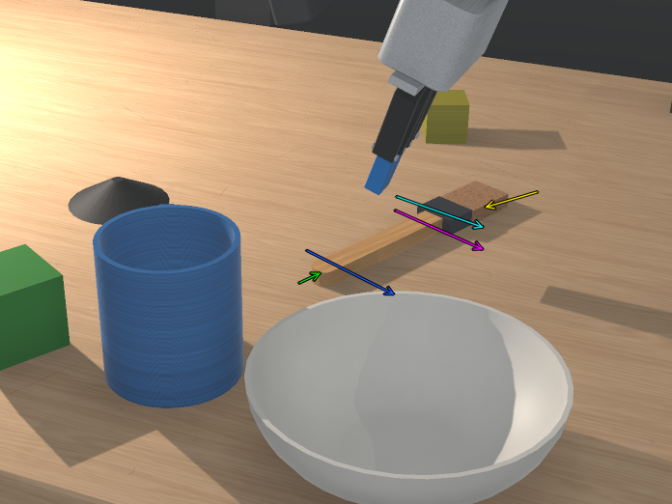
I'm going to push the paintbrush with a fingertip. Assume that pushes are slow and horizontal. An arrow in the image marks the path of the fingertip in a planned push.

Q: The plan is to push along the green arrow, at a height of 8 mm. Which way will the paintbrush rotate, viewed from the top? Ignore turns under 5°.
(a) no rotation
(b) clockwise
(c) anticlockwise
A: a
